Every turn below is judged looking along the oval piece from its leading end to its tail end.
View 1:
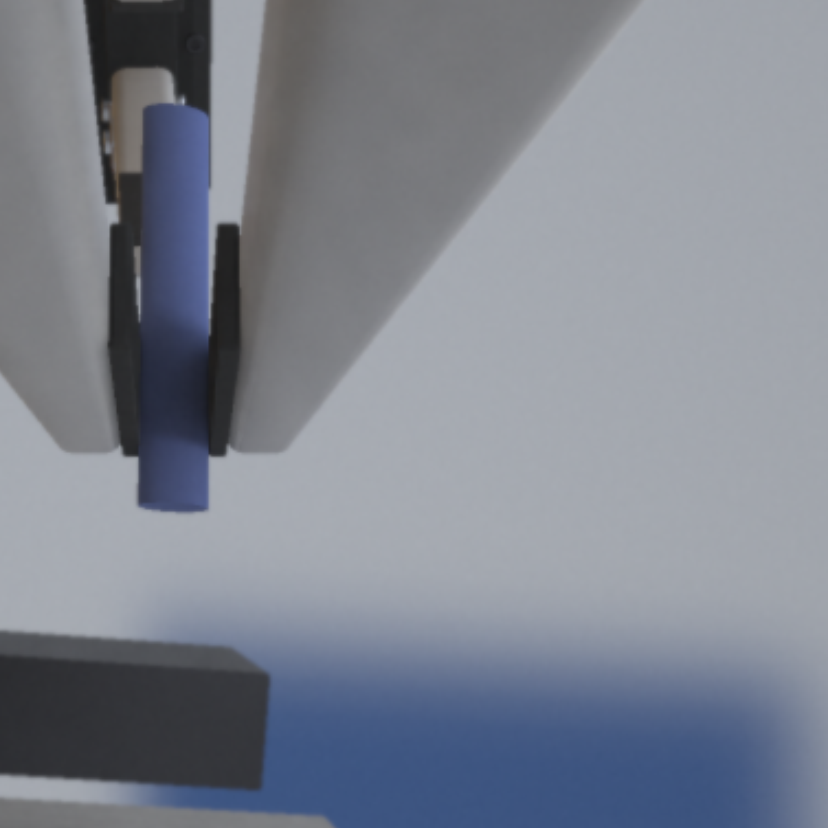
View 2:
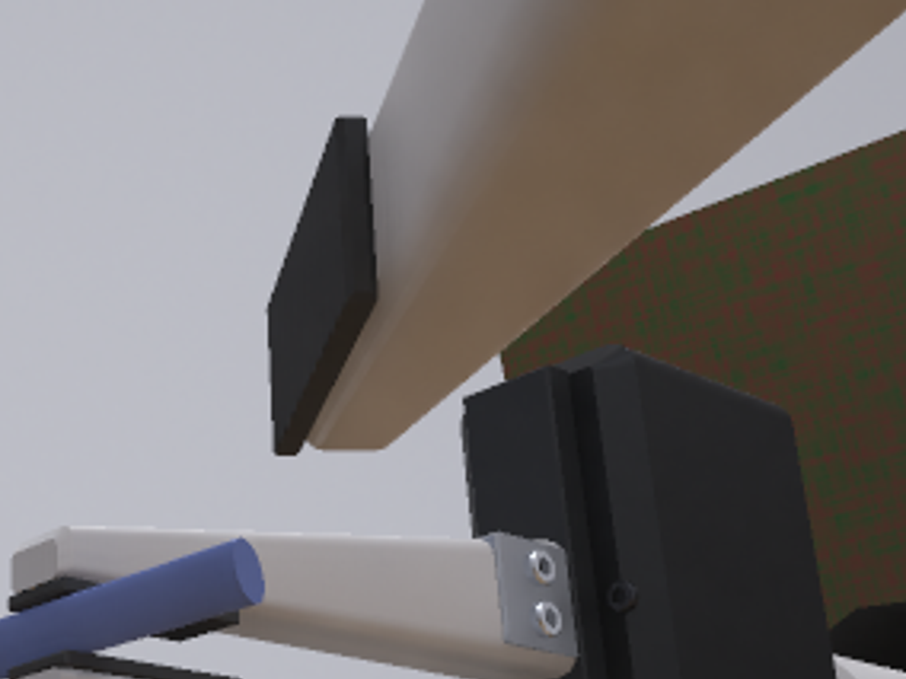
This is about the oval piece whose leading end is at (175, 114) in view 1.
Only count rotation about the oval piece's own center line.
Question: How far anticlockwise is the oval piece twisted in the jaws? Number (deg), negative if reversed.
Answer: 17.4
